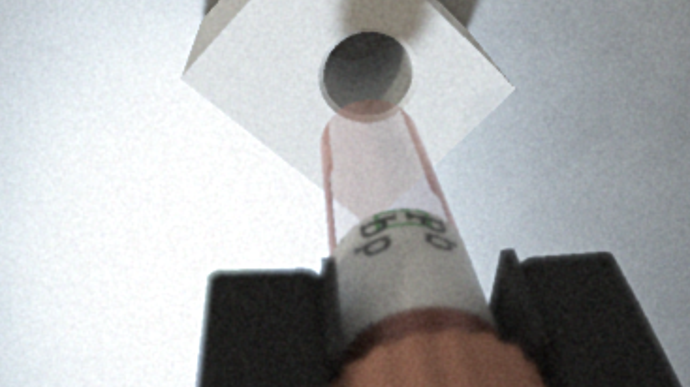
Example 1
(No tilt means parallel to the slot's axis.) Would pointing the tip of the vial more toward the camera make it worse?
No
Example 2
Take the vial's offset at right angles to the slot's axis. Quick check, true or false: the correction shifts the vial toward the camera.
True
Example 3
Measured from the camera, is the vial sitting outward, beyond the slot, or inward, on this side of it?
Outward
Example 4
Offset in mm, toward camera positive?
-4.5 mm
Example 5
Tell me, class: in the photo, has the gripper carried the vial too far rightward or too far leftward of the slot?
It has carried it too far leftward.
